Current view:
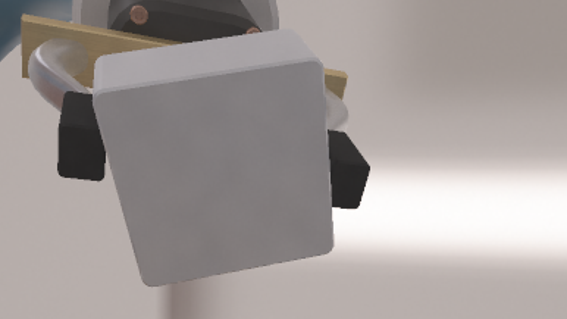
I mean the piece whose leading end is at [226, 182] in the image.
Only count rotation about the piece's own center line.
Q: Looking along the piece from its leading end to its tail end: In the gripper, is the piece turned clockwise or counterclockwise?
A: Counterclockwise
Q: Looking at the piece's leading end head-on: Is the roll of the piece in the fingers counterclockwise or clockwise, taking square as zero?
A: Counterclockwise
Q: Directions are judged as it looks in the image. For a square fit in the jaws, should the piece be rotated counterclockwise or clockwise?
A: Clockwise
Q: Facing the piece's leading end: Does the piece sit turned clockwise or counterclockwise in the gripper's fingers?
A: Counterclockwise
